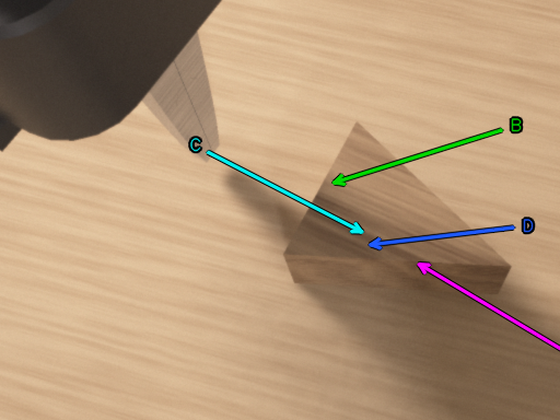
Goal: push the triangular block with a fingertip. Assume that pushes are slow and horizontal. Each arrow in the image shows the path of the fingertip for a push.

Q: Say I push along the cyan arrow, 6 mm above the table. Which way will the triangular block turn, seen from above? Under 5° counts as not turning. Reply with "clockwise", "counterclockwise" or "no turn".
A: no turn
